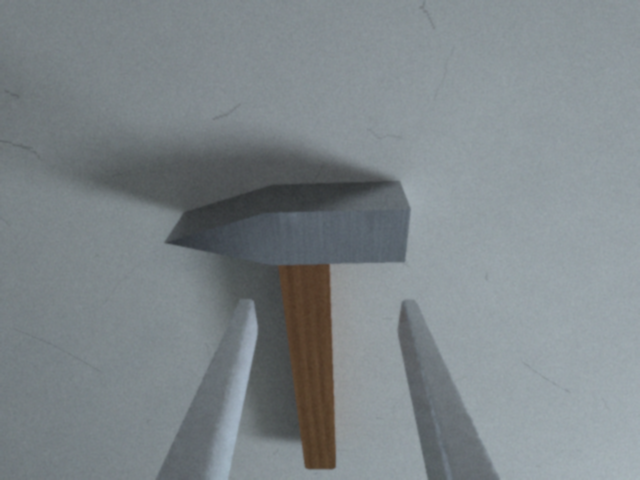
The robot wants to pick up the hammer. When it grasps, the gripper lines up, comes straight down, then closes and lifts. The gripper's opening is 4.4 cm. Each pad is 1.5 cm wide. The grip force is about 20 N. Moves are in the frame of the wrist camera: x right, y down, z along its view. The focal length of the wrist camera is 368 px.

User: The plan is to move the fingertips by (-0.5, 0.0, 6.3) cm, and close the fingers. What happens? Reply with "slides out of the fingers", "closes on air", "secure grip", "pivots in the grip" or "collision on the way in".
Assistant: secure grip

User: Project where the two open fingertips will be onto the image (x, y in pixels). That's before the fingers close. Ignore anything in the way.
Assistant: (268, 288) and (360, 288)

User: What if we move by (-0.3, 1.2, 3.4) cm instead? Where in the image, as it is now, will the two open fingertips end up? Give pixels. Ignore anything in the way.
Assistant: (264, 328) and (374, 329)

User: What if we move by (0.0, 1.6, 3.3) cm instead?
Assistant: (270, 337) and (381, 337)
